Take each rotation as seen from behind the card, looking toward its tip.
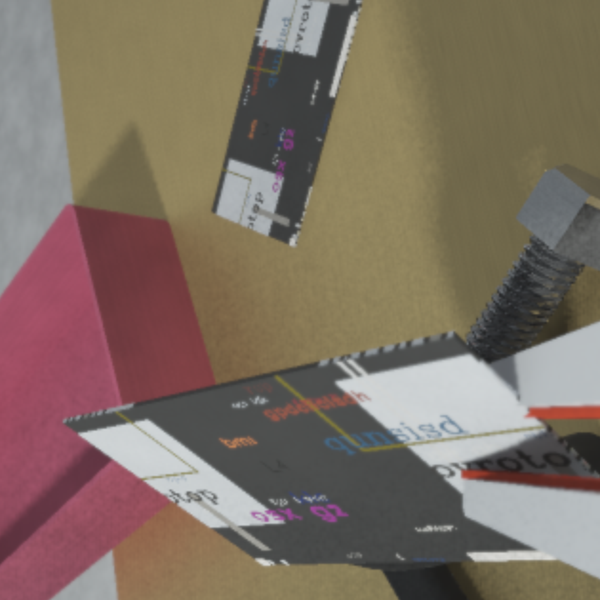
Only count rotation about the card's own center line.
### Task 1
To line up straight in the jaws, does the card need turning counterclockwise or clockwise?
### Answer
Counterclockwise

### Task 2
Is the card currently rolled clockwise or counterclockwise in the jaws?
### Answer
Clockwise
